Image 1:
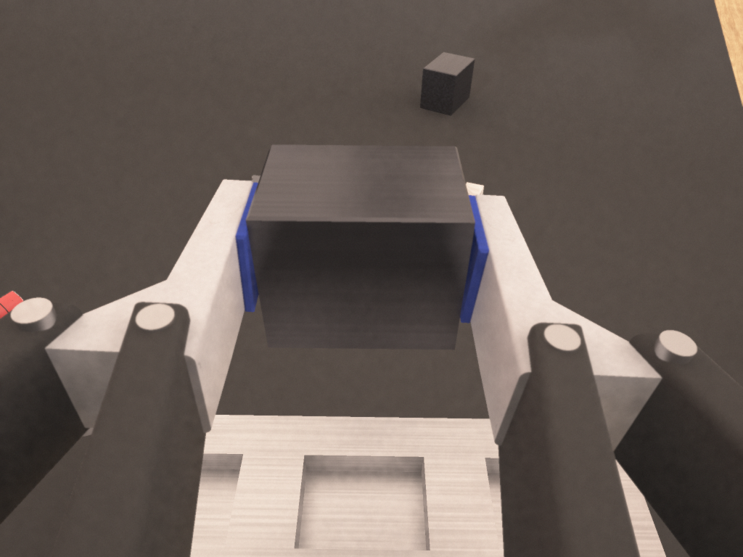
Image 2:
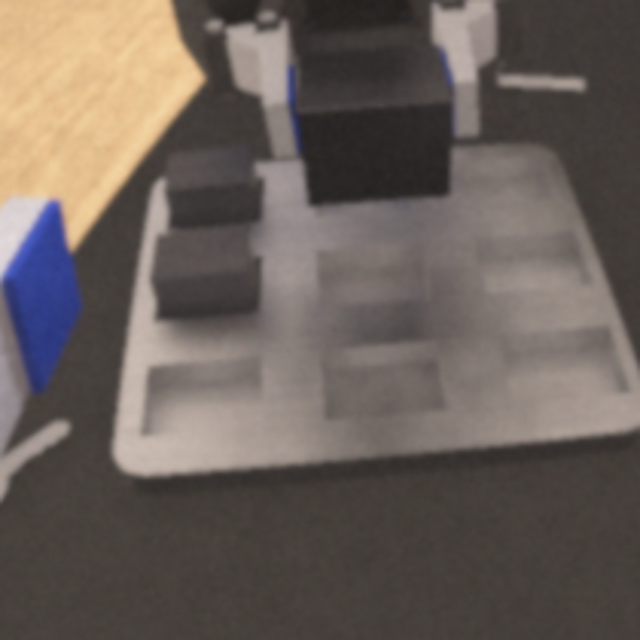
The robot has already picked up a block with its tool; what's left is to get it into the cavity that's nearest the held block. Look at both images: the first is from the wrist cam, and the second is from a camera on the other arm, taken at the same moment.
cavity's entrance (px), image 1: (363, 499)
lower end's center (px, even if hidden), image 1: (362, 305)
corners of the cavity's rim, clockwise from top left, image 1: (304, 455), (423, 456), (430, 550), (294, 548)
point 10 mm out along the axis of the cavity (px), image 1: (363, 485)
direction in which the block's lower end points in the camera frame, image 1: [0.00, 0.75, 0.66]
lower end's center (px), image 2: (375, 171)
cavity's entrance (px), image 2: (383, 379)
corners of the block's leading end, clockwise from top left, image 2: (307, 147), (435, 138), (448, 197), (309, 207)
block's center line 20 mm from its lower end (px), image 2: (372, 110)
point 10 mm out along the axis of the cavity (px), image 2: (383, 360)
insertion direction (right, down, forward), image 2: [0.02, 0.64, 0.77]
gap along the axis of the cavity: 89.9 mm
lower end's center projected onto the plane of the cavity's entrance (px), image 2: (384, 383)
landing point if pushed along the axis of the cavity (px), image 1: (362, 494)

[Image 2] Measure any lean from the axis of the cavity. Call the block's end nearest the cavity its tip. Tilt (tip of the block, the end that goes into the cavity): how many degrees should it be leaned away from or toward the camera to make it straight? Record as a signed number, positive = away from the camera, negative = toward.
-3°

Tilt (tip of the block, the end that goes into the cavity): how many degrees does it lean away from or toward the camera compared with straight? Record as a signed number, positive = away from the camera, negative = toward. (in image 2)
3°

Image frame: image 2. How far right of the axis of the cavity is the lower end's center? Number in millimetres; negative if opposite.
0.3

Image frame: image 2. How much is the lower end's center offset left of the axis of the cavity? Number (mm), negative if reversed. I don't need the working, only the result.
-0.3

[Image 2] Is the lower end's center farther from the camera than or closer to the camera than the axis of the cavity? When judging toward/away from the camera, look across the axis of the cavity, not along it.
closer

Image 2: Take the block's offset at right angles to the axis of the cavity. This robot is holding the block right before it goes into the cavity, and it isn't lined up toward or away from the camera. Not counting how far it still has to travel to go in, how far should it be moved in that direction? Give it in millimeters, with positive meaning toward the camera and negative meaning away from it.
-1.8 mm

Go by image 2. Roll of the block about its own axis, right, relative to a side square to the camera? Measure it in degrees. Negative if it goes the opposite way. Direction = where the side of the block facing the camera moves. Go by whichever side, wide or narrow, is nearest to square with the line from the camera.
3

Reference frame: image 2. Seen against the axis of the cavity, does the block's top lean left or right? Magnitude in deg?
0°
